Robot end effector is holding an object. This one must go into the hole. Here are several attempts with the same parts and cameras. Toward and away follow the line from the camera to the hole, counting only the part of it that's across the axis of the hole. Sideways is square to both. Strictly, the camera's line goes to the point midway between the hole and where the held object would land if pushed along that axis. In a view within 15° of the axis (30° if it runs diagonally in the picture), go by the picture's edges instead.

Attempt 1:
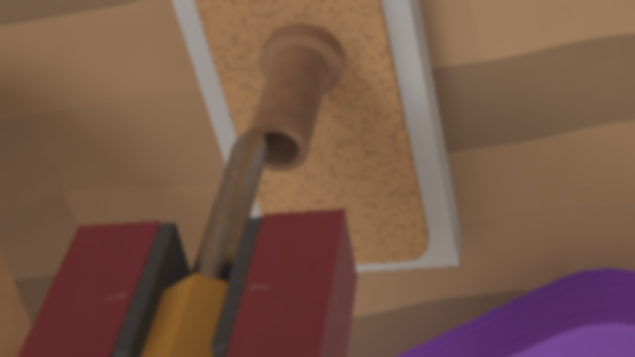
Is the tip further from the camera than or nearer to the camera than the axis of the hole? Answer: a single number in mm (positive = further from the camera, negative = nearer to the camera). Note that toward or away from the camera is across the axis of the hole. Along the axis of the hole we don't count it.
-3
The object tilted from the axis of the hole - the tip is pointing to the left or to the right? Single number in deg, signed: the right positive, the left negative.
-1
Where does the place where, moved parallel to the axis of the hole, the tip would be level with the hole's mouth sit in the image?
(257, 125)

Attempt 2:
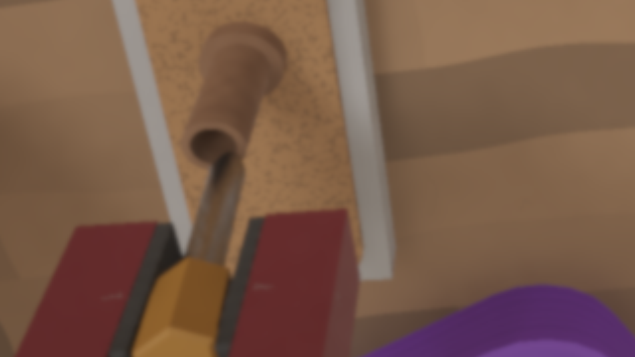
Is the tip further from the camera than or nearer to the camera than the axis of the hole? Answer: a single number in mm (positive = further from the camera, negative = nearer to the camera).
1
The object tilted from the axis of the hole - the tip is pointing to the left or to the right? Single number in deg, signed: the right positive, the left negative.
-2
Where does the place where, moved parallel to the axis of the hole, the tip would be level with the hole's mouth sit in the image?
(231, 158)

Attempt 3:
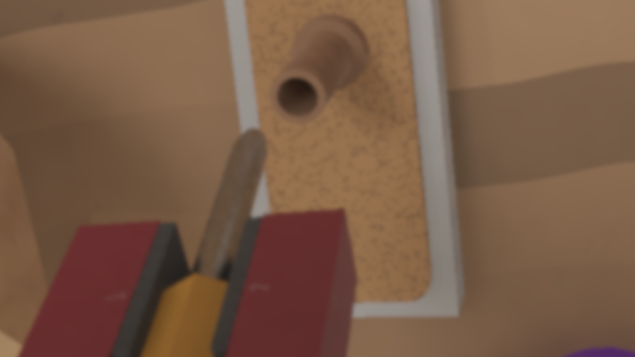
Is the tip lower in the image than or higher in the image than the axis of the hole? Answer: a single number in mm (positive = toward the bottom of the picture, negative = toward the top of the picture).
-2
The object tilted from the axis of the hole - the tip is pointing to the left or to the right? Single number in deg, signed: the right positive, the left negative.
-6
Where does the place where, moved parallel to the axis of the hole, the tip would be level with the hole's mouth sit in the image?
(294, 83)

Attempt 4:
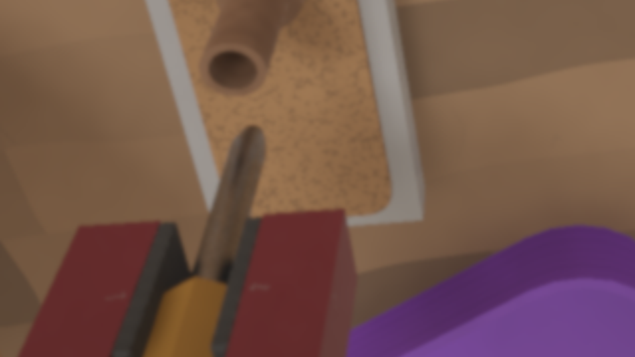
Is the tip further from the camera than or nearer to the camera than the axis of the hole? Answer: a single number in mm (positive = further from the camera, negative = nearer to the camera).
8
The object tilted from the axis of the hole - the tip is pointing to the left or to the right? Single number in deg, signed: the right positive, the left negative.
-1
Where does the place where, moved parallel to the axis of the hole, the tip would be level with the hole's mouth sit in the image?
(255, 124)

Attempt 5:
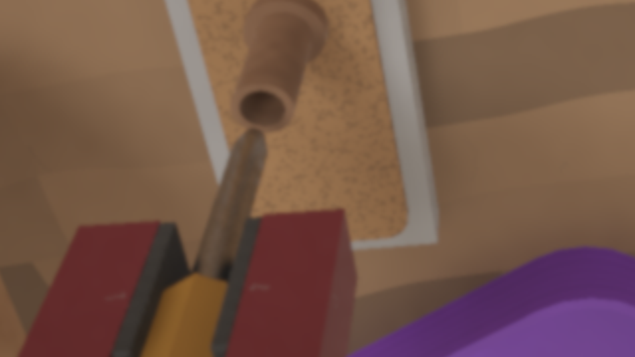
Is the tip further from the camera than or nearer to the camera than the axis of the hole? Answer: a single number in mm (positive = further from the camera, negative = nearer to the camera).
0
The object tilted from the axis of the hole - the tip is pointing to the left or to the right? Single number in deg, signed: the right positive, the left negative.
0
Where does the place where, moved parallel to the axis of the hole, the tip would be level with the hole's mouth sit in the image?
(262, 108)

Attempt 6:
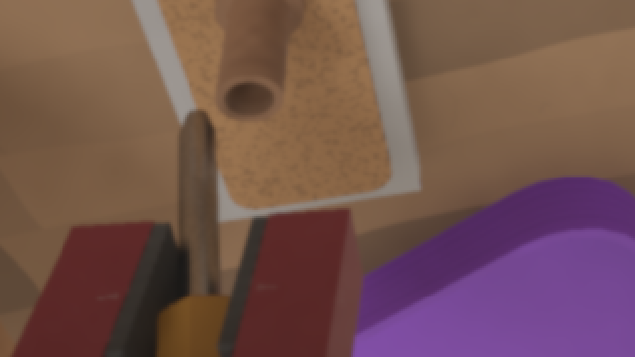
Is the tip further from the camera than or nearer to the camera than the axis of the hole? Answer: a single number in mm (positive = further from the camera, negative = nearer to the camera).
3
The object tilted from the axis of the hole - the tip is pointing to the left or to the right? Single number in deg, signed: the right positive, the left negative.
-8
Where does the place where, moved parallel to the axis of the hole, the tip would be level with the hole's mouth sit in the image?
(198, 109)

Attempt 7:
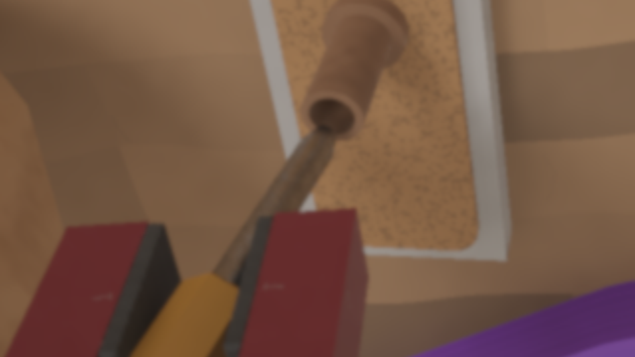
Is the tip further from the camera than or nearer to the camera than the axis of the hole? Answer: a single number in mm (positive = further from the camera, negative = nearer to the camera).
1
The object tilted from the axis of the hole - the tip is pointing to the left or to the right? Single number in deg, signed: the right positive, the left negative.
9
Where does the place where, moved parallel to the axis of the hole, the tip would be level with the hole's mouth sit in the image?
(330, 123)

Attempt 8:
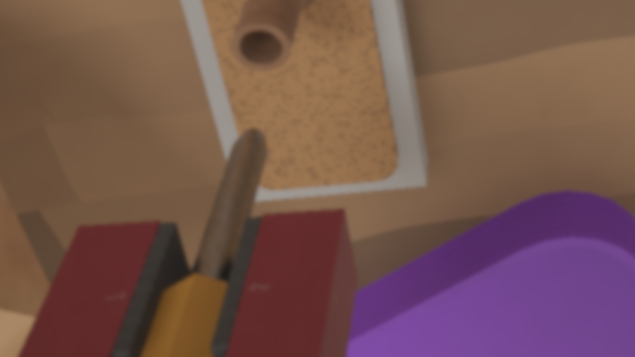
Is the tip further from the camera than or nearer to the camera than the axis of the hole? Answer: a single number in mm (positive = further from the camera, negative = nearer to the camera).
1
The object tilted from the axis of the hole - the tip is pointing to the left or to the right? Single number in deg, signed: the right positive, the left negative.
1
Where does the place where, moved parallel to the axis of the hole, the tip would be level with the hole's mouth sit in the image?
(276, 55)
